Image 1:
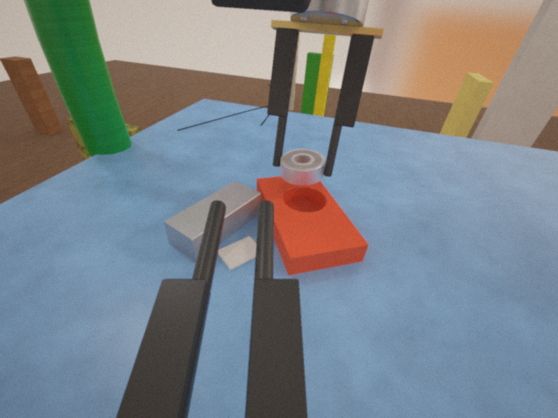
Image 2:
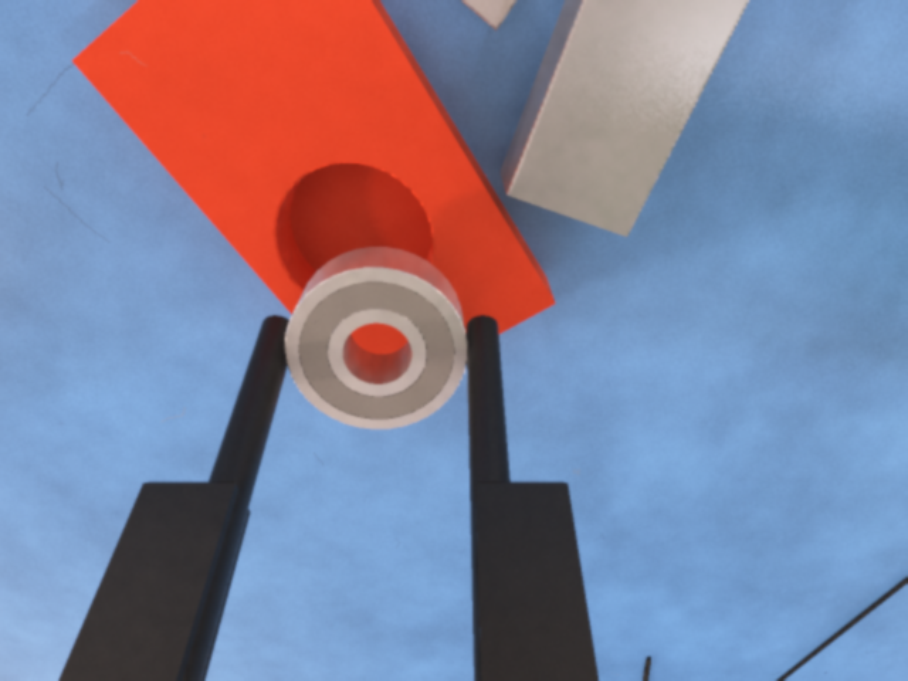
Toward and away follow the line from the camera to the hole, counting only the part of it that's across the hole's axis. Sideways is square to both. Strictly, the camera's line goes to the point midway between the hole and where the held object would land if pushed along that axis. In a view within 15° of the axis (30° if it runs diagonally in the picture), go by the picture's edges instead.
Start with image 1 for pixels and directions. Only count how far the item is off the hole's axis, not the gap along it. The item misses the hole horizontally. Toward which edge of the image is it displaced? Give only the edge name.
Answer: left

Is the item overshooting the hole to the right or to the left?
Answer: left

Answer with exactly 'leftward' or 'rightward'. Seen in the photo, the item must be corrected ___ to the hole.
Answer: rightward

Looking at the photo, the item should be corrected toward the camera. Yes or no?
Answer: Yes

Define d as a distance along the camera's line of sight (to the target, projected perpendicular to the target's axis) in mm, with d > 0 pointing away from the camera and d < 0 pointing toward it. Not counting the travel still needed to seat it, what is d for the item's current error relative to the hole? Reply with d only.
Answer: 18.5

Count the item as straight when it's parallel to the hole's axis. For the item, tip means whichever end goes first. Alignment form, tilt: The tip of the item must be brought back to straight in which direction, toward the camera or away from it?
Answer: The tip must be brought back 2.9° toward the camera.

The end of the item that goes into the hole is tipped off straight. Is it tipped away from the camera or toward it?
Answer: away

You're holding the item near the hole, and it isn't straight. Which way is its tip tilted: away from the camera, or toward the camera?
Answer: away

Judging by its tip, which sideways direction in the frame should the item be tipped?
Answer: Left
